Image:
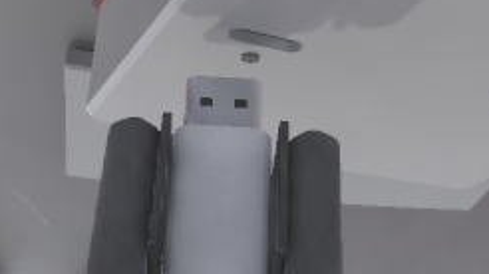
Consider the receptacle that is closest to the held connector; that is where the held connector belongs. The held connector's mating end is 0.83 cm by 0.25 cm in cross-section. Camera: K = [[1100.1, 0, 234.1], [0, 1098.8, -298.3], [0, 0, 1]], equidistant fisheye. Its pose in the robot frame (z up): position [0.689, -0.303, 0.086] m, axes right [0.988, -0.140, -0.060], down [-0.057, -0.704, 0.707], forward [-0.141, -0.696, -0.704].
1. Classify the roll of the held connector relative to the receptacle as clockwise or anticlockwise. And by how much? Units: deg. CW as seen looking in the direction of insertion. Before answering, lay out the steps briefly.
Across its tip, its midline runs from x=186, y=78 to x=262, y=83
Matched to the receptacle, that would run from x=189, y=73 to x=259, y=88
So it's rolled about 20° anticlockwise
Final answer: Anticlockwise, 20 deg

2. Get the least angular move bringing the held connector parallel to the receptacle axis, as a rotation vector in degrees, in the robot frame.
[3, -2, 0]

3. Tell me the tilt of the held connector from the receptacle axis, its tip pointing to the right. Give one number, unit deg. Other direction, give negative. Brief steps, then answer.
Tip at x=224, y=81
20 mm back along its center line: x=216, y=252
If it were straight, that would be at x=211, y=255
The difference has a component of 4.3 px to the right
At about 10.07 px/mm, that's 4.3 / 10.07 = 0.4 mm
Its back end leans asin(0.4 / 20) = 1° that way, so its tip points to the left
Final answer: -1

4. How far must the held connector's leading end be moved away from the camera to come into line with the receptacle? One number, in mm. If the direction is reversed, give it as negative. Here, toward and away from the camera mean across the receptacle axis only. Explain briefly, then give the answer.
Tip at x=224, y=81, receptacle at x=265, y=40
Gap along the axis ≈ 3.7 mm
Pushed straight in, it lands at x=226, y=51
Its miss has a component of 12.8 px further from the camera
Scale that way ≈ 4.09 px/mm
Offset = 12.8 / 4.09 = 3.1 mm
Final answer: -3.1

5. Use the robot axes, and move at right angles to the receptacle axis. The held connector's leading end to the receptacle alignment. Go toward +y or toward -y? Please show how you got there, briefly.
Move to the right ≈ 4.2 mm, along [0.99, -0.16, 0.00]
Move further from the camera ≈ -3.1 mm, along [-0.16, -0.99, 0.00]
y: 4.2 × -0.16 + -3.1 × -0.99 = 2.4 mm
Final answer: +y

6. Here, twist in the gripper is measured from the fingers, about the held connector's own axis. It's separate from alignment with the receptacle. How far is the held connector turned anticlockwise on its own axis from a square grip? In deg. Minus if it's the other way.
0

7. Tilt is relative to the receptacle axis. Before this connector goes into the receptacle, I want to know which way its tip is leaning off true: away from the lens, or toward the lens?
Away from the lens

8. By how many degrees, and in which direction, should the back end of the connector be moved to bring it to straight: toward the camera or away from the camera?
3°, away from the camera

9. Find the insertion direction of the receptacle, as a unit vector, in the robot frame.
[0.00, 0.00, -1.00]

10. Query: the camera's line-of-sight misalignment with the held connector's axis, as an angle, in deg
62 deg

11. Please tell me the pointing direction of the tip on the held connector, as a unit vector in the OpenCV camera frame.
[0.04, -0.67, 0.74]

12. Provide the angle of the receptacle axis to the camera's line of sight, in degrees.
63 deg
